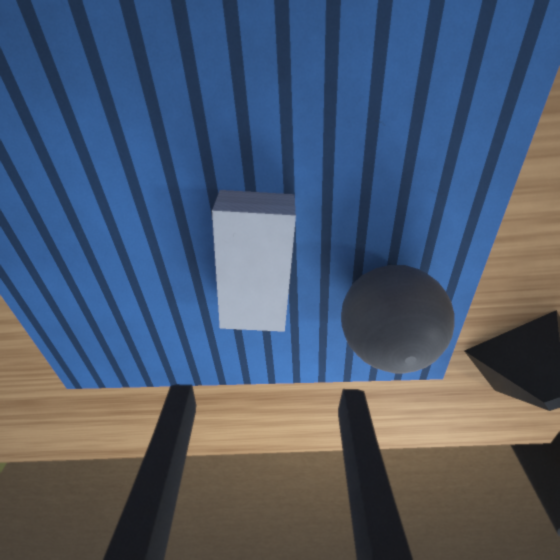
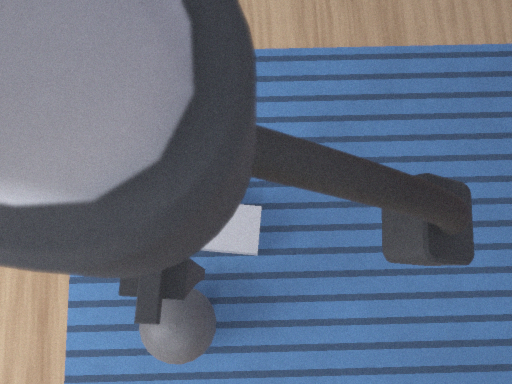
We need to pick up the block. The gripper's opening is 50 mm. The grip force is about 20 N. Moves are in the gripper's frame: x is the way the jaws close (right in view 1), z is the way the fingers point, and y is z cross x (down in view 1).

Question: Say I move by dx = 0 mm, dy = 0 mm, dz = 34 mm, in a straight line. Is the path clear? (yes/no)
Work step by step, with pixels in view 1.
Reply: Path of the gripper's tip: (267, 397) to (270, 327)
Height above the table: 83 mm to 49 mm
Nothing is in the way.
Answer: yes
